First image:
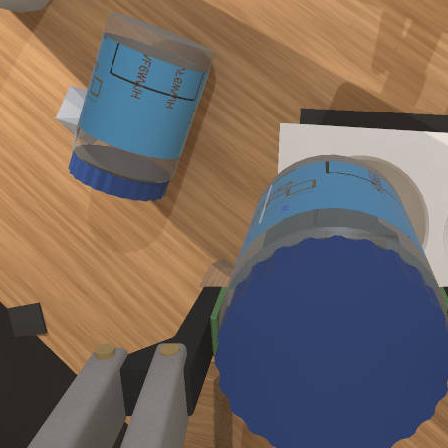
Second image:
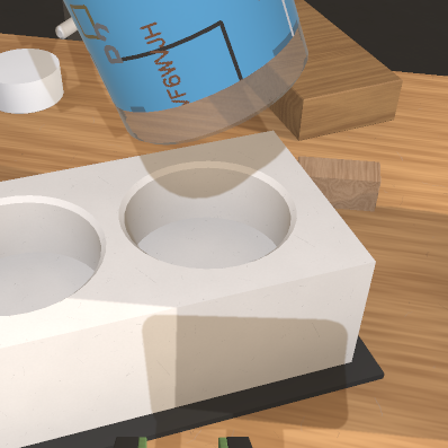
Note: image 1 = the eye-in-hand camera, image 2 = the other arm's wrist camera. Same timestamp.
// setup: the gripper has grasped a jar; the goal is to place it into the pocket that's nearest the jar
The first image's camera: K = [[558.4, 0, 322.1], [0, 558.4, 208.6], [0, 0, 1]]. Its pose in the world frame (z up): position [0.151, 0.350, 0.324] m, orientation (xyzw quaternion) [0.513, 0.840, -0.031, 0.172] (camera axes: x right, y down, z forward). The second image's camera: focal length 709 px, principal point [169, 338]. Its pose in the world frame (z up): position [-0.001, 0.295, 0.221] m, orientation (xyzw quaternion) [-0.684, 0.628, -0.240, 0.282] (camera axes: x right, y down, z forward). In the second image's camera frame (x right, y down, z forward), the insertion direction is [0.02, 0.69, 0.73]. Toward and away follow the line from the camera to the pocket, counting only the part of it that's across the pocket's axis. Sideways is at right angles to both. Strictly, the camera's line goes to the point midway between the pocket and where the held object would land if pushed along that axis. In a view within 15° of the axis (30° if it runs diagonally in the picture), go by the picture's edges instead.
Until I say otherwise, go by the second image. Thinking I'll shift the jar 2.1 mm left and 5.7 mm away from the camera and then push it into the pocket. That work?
Not yet. Swing the jar's rear end 21° right and 3° toward the camera, pivoting on its leading end. Then make that move, and slide it straight in.
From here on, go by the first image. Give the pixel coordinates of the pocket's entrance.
[360, 224]
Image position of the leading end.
[329, 228]
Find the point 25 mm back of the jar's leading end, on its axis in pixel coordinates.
[330, 251]
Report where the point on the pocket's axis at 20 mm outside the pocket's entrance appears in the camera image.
[349, 230]
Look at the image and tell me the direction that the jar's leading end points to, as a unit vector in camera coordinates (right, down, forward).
[0.00, -0.32, 0.95]
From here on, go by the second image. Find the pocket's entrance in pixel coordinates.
[207, 210]
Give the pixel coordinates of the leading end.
[215, 91]
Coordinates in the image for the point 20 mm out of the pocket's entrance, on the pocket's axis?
[207, 165]
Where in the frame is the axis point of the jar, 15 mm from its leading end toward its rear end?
[198, 48]
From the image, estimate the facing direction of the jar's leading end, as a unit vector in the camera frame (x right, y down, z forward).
[0.39, 0.68, 0.62]
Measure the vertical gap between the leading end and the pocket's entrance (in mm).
51.4
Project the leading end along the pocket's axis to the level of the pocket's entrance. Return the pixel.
[212, 219]
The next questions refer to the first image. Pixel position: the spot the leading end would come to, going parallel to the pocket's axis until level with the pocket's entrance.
[361, 212]
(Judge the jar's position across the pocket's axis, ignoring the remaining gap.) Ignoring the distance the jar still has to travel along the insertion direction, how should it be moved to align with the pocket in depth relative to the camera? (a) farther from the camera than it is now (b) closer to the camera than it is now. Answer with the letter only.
a
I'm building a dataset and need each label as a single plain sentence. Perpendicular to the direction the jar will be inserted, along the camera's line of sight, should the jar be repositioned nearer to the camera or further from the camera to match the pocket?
It should be repositioned further from the camera.
